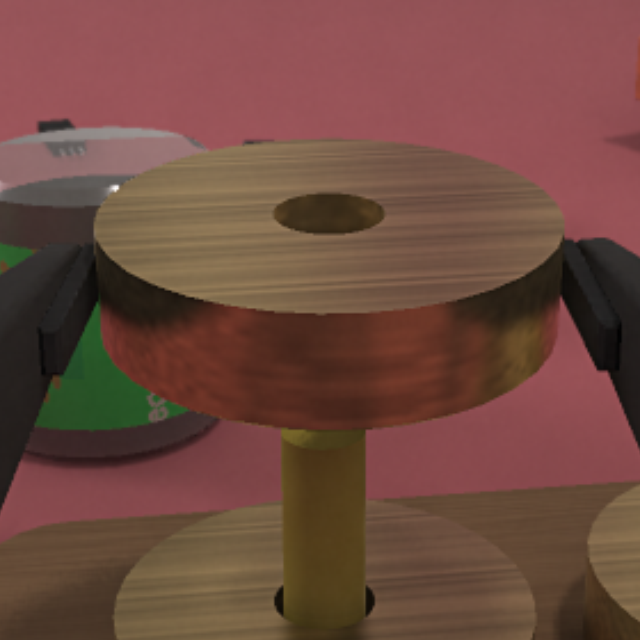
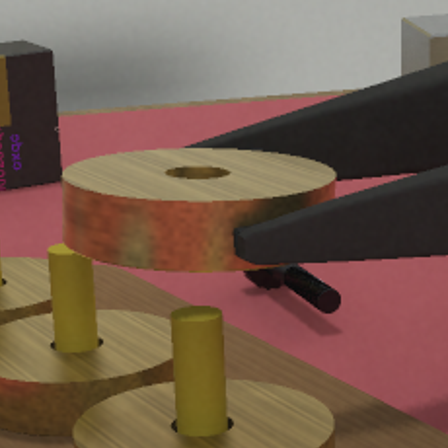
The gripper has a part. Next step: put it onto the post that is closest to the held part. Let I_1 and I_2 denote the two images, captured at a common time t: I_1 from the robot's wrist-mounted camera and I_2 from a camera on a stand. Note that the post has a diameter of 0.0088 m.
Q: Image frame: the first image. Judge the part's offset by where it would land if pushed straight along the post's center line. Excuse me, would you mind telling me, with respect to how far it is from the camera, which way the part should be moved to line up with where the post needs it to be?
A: Farther from the camera
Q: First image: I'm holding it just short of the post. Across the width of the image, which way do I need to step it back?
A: To the left.
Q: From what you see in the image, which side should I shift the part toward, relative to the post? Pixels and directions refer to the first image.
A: The left
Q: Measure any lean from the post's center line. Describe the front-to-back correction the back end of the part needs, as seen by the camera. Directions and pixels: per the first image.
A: Leaning away from the camera
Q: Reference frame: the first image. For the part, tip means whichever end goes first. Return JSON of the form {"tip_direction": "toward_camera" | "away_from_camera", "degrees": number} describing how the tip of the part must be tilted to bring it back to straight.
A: {"tip_direction": "toward_camera", "degrees": 4}
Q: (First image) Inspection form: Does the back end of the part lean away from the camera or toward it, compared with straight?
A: The back end leans 4° toward the camera.
